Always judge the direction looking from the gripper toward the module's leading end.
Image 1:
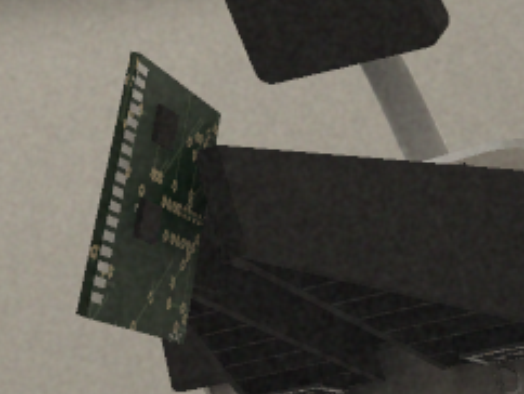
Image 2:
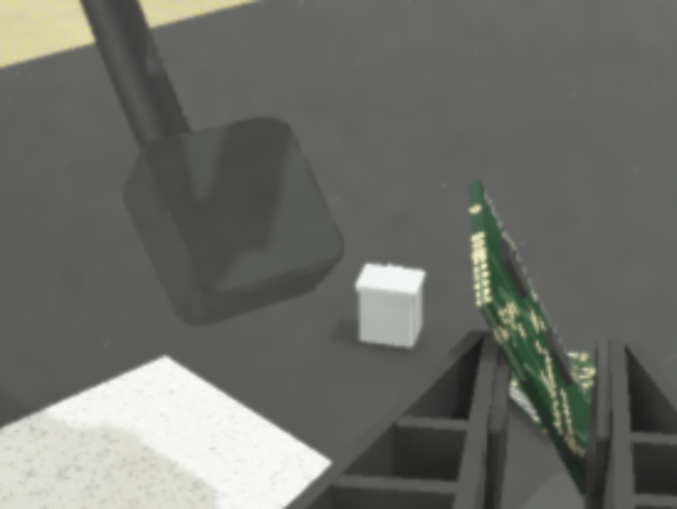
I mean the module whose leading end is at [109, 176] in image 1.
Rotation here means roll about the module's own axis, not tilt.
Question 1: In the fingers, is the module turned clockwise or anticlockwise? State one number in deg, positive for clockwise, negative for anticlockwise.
-28
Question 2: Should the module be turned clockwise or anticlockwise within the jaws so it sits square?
Clockwise
